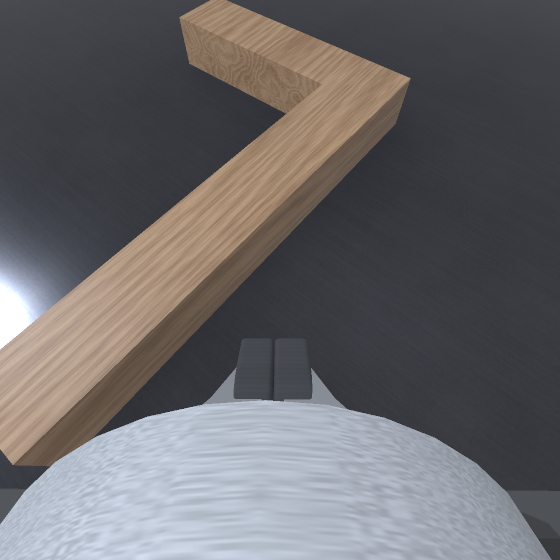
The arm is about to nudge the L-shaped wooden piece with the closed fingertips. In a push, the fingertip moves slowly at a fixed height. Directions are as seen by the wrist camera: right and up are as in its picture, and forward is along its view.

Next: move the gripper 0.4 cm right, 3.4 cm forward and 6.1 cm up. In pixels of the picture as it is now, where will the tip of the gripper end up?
(288, 164)

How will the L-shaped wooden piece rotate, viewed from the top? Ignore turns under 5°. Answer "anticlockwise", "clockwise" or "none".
none
